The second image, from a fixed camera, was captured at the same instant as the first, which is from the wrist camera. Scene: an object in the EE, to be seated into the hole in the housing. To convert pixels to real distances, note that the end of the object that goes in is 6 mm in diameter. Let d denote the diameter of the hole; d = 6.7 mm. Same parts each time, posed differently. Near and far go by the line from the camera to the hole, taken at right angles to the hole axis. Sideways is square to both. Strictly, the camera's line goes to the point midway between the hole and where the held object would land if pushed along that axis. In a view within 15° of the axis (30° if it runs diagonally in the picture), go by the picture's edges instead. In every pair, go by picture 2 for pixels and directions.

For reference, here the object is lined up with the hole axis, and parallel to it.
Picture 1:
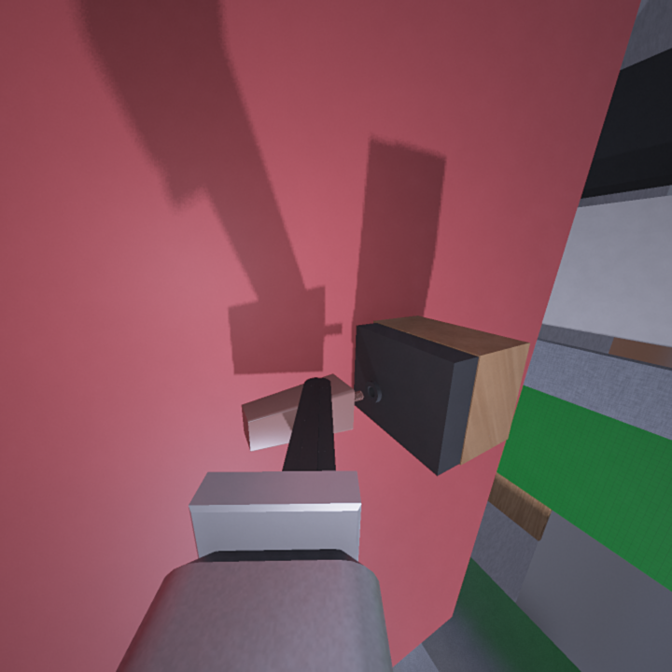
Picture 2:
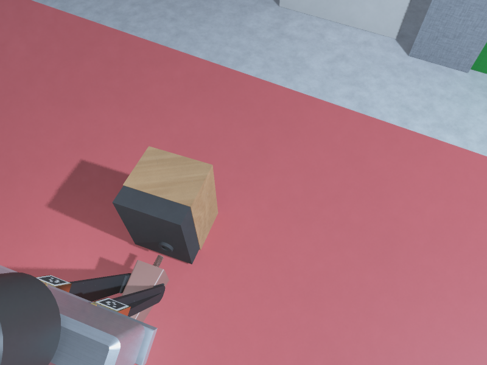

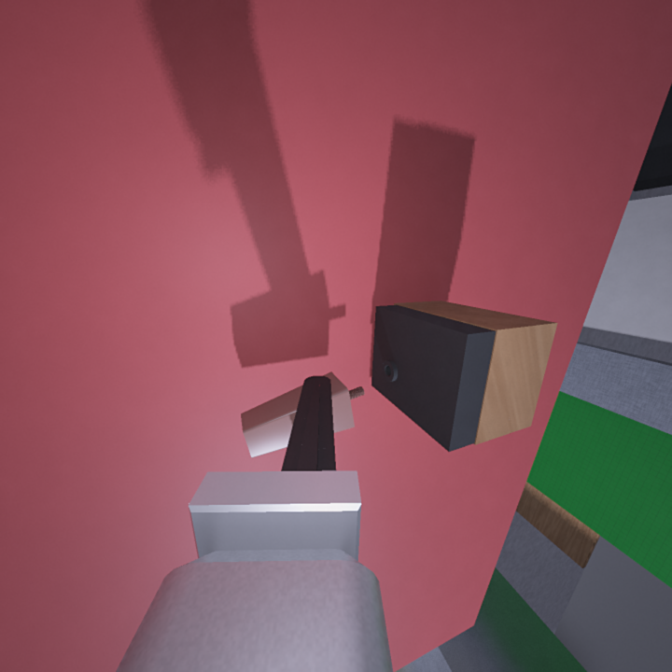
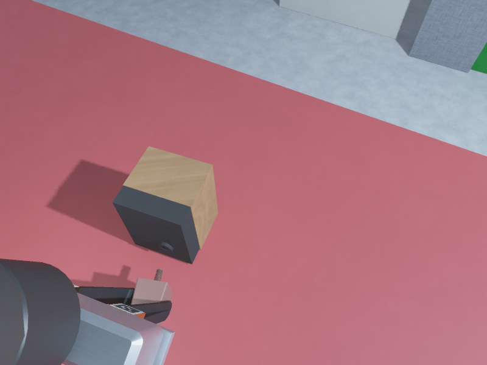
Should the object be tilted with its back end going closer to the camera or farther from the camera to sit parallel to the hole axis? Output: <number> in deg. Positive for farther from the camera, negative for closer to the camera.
4

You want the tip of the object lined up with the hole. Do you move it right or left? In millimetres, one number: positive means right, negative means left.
-5.2
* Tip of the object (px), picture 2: [160, 269]
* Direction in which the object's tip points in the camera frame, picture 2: [0.16, -0.81, 0.57]
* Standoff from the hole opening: 21.9 mm

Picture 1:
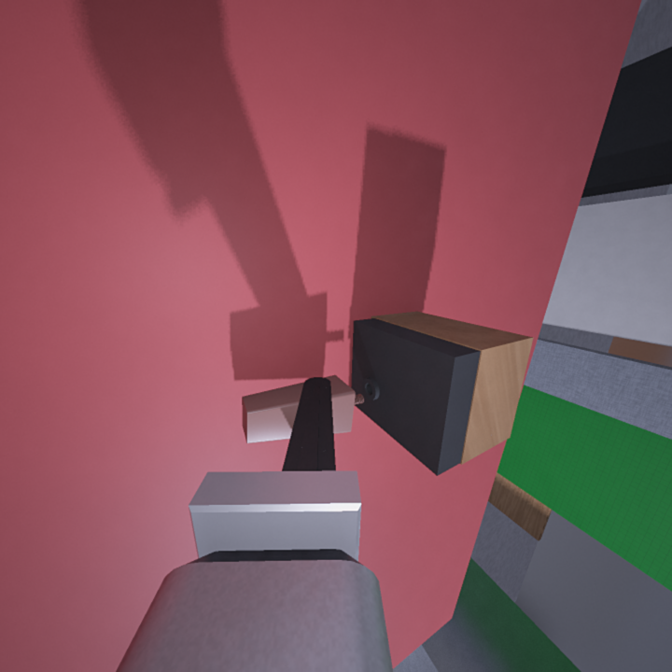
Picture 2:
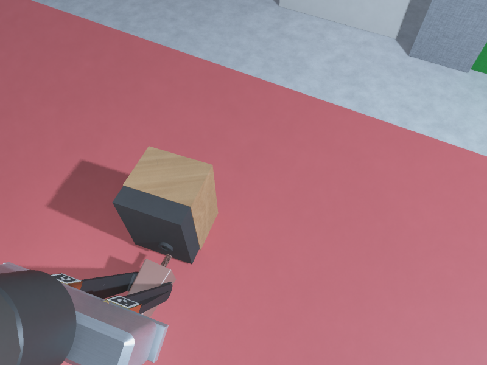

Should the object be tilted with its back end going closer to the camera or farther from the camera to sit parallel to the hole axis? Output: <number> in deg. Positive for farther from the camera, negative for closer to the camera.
-4

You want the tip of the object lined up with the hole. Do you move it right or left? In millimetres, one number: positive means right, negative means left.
-6.5
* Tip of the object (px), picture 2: [169, 255]
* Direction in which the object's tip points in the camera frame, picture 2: [0.42, -0.77, 0.48]
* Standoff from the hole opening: 4.3 mm

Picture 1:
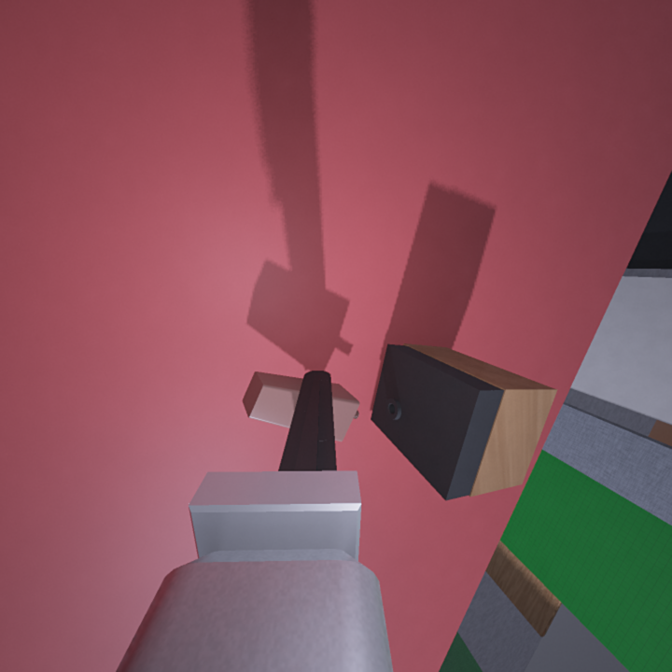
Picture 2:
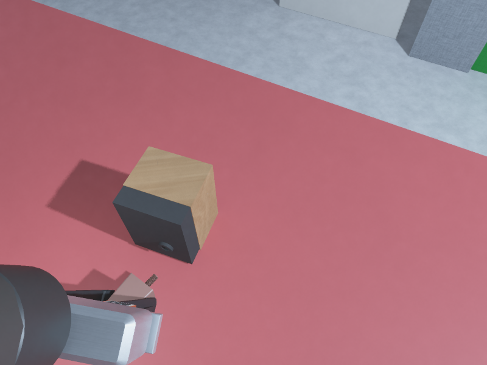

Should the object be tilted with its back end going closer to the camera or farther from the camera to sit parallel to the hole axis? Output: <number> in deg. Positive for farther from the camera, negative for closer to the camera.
1

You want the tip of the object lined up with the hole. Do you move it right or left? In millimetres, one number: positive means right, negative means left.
-4.2
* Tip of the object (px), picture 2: [155, 276]
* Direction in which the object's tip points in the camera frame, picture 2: [0.58, -0.59, 0.56]
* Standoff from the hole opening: 26.3 mm

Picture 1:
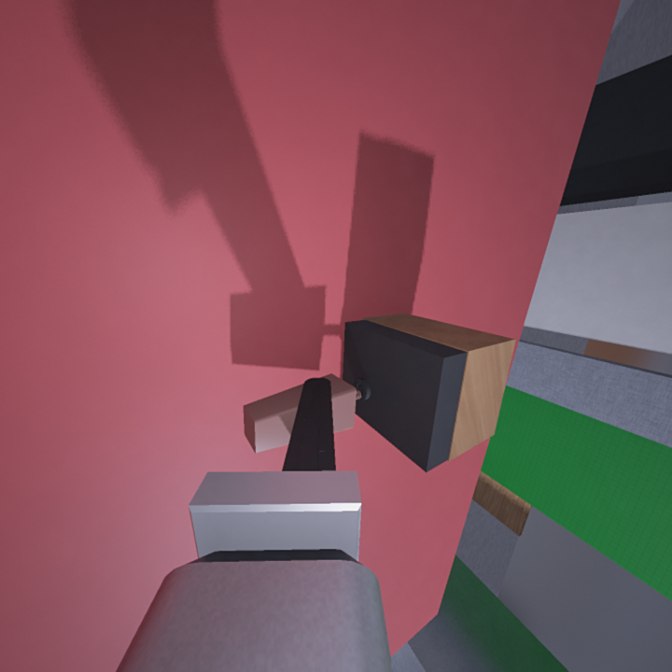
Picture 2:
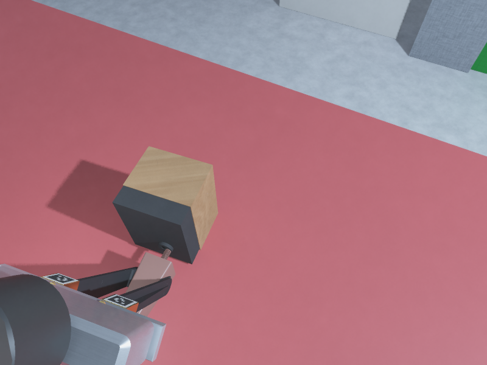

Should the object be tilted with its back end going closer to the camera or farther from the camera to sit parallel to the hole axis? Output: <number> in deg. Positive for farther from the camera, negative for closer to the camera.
3

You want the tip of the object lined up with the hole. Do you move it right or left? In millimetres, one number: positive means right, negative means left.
-3.6
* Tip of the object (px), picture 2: [168, 250]
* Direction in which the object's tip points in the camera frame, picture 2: [0.37, -0.72, 0.58]
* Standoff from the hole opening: 0.3 mm

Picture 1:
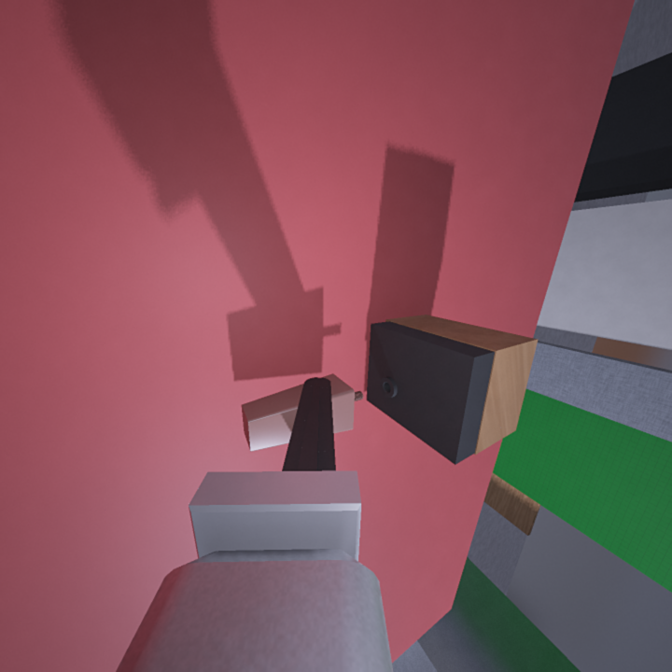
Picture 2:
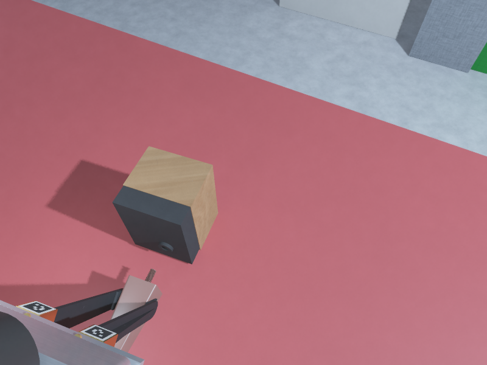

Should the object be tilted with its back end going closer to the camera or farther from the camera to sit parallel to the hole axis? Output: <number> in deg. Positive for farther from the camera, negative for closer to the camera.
-2

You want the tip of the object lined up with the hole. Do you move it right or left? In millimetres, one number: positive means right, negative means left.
0.2
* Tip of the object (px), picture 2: [153, 269]
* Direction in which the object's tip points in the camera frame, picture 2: [0.34, -0.79, 0.51]
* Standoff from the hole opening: 22.3 mm
